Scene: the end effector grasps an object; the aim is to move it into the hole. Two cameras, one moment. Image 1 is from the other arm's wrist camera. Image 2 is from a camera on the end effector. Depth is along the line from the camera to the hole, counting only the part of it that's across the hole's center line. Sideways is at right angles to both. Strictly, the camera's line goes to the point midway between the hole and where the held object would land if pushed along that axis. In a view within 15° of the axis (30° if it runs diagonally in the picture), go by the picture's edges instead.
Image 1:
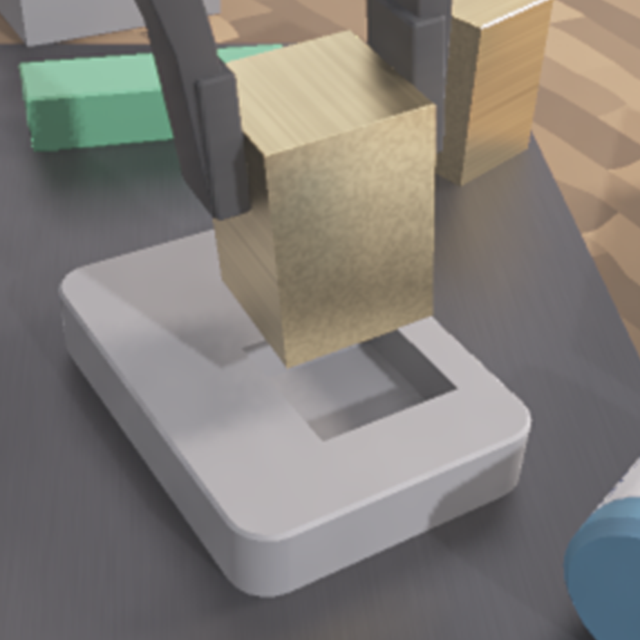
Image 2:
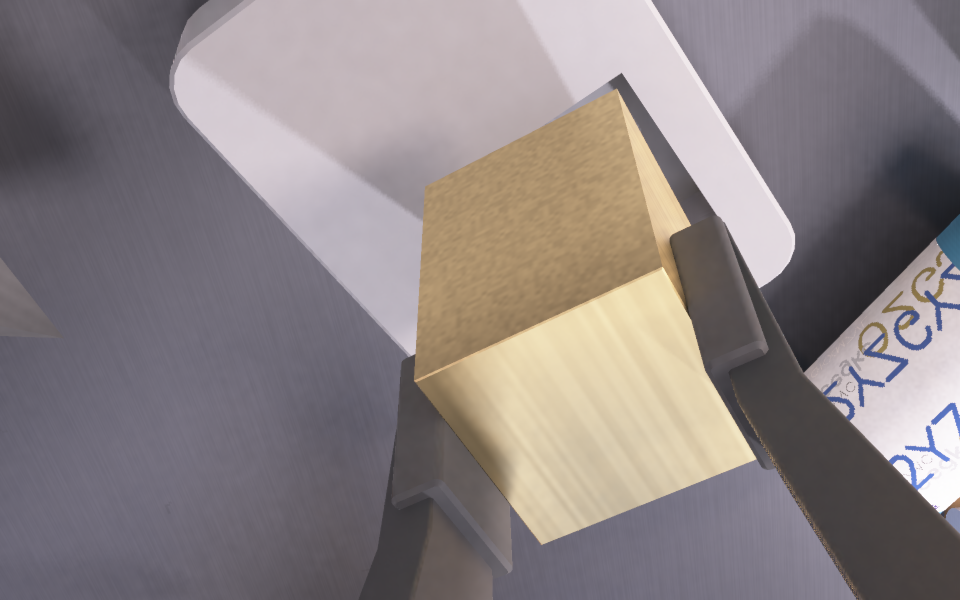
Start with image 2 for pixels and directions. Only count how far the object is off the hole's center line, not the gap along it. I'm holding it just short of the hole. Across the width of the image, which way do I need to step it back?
To the right.

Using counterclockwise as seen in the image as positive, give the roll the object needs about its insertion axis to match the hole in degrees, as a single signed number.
5

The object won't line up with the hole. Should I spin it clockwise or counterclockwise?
Spin it 5° counterclockwise.

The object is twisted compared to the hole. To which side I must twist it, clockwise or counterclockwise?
Counterclockwise

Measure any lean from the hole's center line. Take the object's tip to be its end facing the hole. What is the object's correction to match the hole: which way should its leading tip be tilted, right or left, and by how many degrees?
Left, 6 degrees

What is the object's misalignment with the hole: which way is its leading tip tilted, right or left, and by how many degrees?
Right, 6 degrees

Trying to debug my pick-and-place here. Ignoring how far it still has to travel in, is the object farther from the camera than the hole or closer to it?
Closer

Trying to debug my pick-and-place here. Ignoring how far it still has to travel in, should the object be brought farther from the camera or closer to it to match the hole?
Farther

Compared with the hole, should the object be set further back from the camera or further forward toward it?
Further back
